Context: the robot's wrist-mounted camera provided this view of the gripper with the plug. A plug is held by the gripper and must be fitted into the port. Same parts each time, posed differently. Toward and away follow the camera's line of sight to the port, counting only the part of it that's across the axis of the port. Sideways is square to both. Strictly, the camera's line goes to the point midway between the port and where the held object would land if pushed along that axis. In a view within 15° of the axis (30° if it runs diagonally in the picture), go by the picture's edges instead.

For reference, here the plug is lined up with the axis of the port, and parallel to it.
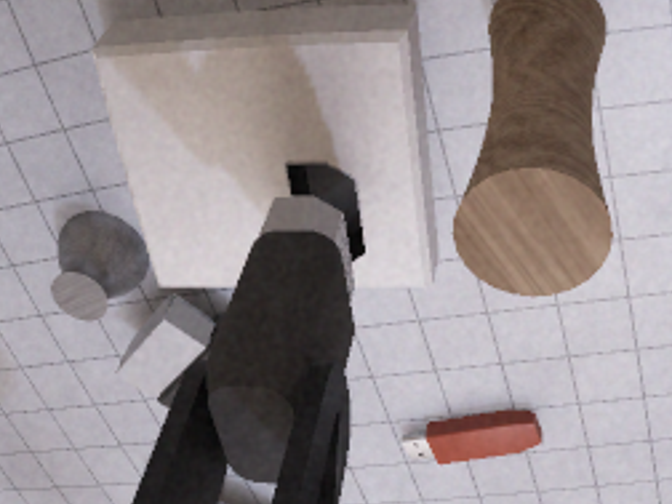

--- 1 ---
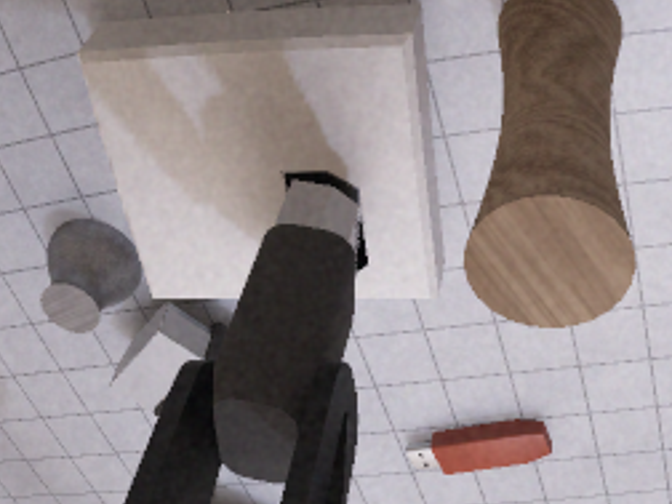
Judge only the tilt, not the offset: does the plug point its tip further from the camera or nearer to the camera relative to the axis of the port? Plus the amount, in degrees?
6° nearer

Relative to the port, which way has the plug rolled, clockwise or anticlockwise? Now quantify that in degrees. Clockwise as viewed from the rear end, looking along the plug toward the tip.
11° clockwise

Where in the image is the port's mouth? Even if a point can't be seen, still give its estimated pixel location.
(328, 228)

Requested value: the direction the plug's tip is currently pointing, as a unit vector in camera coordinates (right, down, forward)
[0.06, -0.75, 0.66]

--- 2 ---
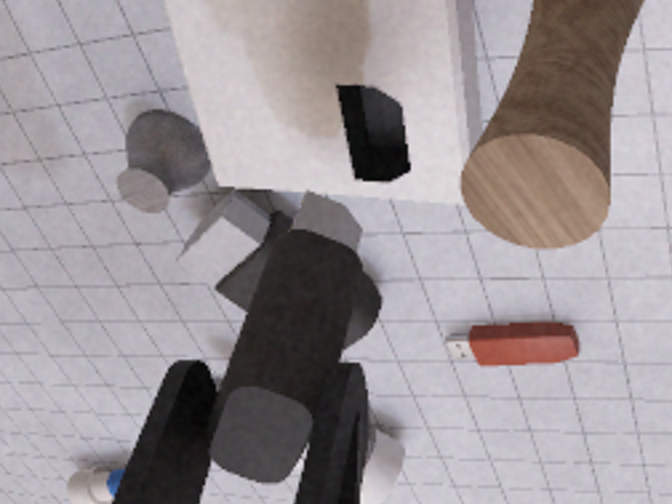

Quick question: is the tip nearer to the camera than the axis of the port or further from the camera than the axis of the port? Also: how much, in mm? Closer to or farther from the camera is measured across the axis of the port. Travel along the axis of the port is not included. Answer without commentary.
5.0 mm further

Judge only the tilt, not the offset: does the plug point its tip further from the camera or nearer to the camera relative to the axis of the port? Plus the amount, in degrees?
10° further

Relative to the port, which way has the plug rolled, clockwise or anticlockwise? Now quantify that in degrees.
27° clockwise

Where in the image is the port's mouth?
(375, 135)

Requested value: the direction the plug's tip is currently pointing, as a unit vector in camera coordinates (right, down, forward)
[0.00, -0.67, 0.74]

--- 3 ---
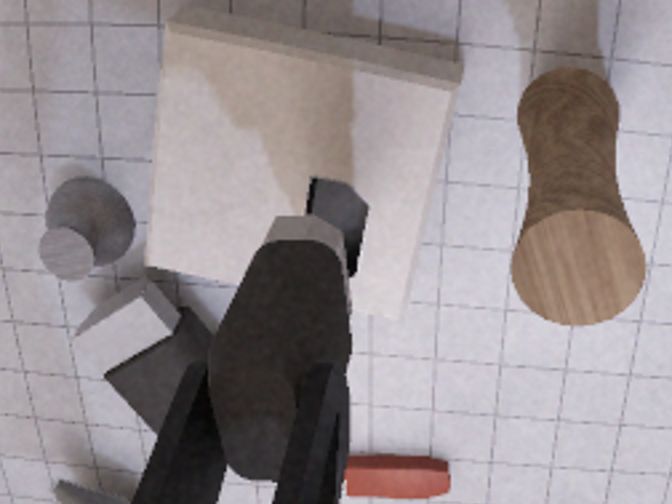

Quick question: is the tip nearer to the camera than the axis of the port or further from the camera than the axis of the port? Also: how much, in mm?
4.3 mm nearer

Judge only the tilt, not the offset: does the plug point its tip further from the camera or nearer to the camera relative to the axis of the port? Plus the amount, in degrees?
1° further

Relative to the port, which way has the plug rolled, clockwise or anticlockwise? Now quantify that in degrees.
16° anticlockwise

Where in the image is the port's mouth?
(332, 234)

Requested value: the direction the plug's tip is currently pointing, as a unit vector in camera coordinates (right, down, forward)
[-0.03, -0.55, 0.83]

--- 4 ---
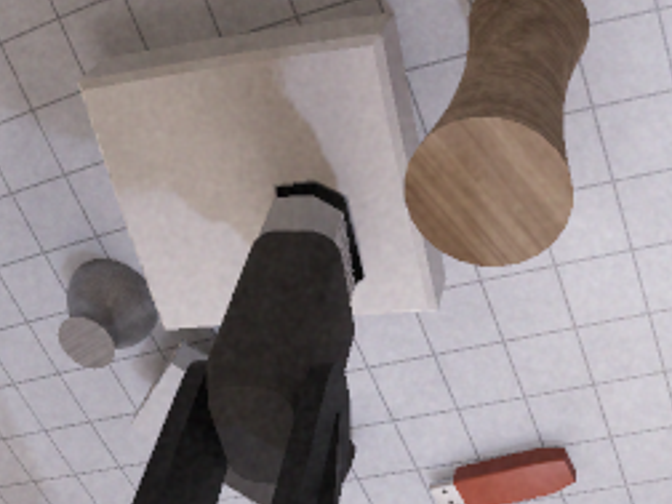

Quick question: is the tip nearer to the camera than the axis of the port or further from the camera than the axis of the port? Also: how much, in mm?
0.1 mm nearer

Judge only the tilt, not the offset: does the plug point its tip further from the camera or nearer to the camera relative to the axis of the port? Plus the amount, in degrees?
4° nearer

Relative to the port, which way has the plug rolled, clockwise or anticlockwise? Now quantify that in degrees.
6° clockwise

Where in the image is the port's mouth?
(322, 241)

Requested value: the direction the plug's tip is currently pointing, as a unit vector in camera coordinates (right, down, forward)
[0.00, -0.67, 0.74]

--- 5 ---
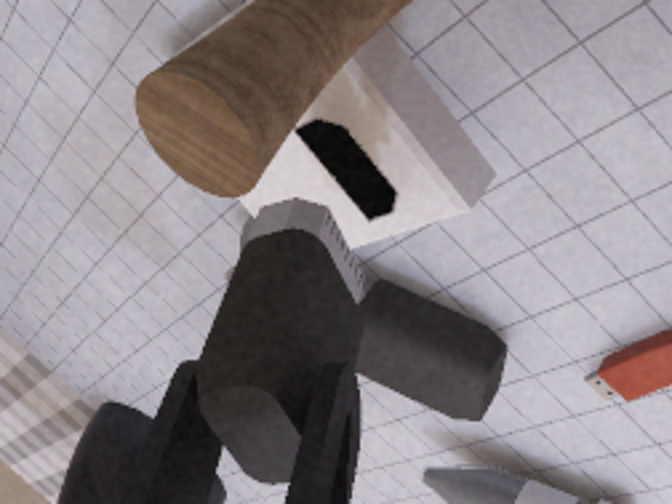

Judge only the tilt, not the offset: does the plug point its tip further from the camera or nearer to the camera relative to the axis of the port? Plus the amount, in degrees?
20° further

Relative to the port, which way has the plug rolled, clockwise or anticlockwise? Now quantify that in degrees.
18° clockwise

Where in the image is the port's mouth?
(350, 167)

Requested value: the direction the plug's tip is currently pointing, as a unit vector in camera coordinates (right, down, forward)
[0.00, -0.67, 0.74]

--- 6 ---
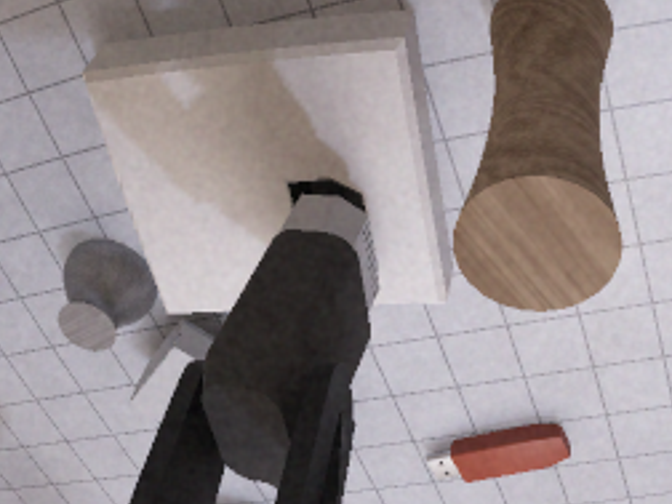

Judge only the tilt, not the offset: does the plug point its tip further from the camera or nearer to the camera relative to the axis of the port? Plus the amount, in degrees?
3° nearer

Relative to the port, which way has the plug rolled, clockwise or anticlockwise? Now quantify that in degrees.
3° clockwise

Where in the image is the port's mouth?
(334, 235)

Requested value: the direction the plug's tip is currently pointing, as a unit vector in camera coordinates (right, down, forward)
[0.14, -0.67, 0.73]
